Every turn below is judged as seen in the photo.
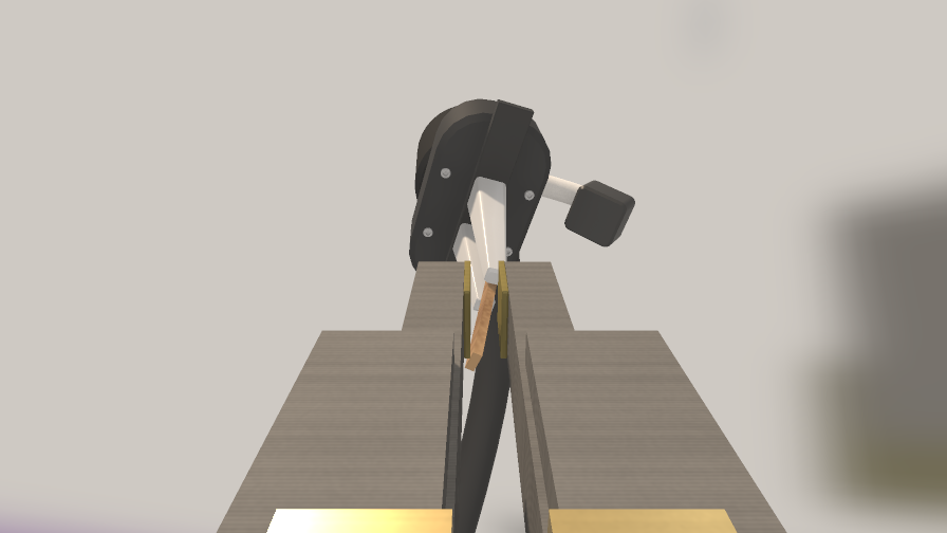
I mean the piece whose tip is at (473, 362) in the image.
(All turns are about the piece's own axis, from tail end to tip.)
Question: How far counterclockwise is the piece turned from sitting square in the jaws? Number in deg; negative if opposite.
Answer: -5
